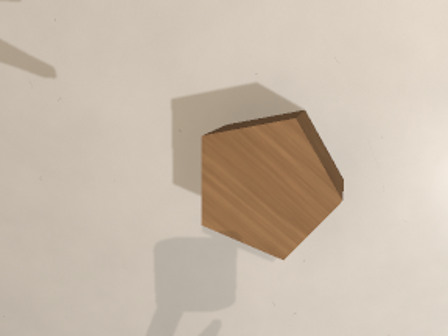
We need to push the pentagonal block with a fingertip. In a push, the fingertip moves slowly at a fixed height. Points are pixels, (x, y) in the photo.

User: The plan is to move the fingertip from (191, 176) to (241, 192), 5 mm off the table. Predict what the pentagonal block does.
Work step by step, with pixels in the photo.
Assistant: In the photo, it goes mostly right.
The center of mass is at (272, 180). Projected to the push's height, it's at (277, 173).
The push's line passes below the center of mass.
Pushing right, below the center of mass, turns it counterclockwise.
Answer: It slides, and turns counterclockwise by about 15° (seen from above).
